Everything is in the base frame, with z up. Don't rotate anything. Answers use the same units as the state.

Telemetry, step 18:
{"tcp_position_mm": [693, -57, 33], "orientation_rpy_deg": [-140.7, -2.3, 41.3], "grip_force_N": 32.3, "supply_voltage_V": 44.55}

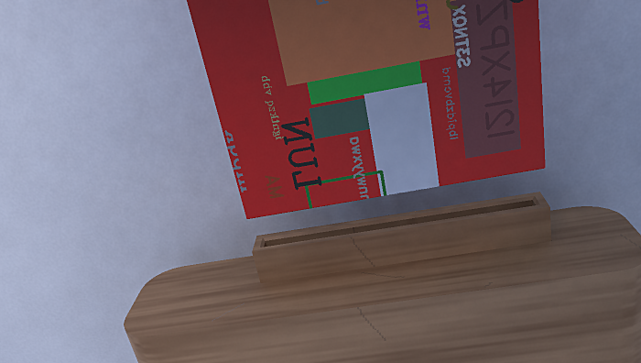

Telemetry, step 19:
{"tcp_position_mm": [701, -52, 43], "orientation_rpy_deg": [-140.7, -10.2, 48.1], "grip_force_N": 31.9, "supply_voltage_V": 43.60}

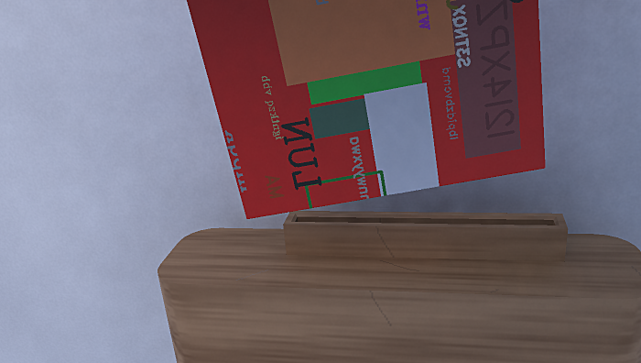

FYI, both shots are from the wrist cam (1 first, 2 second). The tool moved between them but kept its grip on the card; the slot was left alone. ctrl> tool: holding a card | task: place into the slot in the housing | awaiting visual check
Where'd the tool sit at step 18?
[693, -57, 33]
